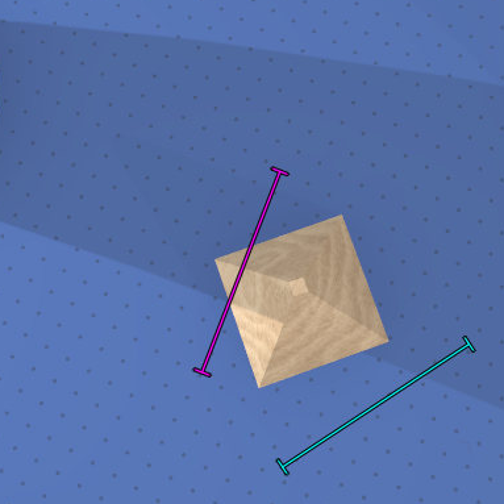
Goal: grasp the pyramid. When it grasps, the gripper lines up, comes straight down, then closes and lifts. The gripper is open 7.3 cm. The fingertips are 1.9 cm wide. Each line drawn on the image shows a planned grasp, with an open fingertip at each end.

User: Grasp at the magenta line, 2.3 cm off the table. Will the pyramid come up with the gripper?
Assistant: No.
